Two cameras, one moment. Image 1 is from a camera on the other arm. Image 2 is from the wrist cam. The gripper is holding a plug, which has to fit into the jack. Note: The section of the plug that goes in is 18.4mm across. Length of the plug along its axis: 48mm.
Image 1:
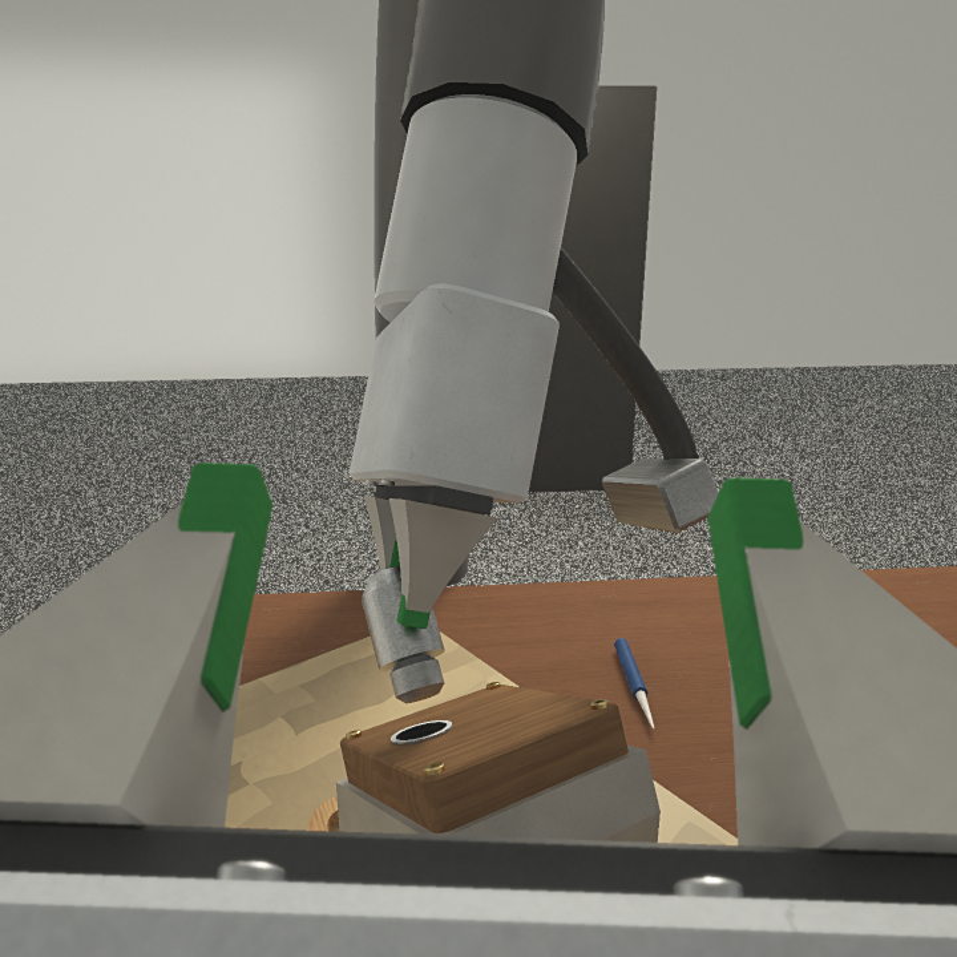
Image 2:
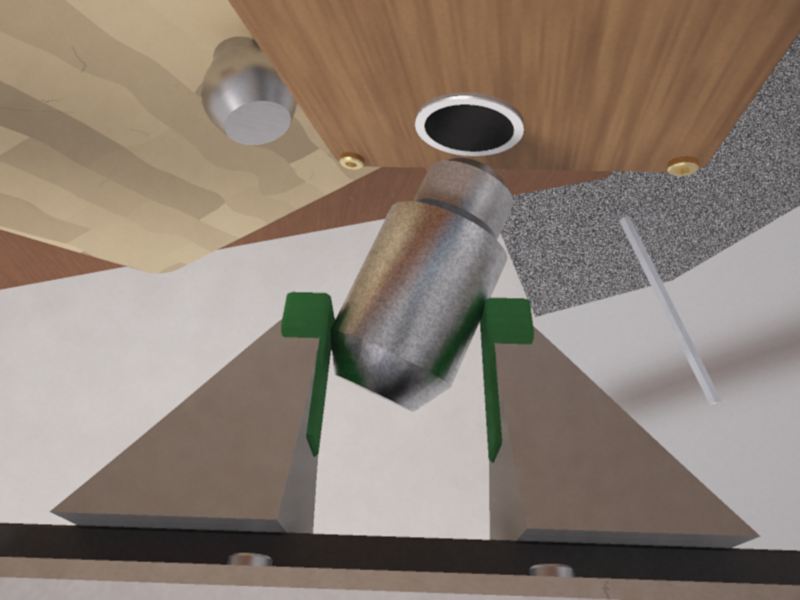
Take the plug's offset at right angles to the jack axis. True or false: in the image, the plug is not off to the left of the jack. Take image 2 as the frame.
True
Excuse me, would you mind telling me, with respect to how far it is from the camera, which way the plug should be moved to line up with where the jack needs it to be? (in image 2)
Farther from the camera
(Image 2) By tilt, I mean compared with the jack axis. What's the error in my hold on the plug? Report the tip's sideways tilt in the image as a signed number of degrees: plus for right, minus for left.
18°
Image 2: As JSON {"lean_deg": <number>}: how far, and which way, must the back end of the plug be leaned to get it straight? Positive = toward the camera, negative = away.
{"lean_deg": -2}
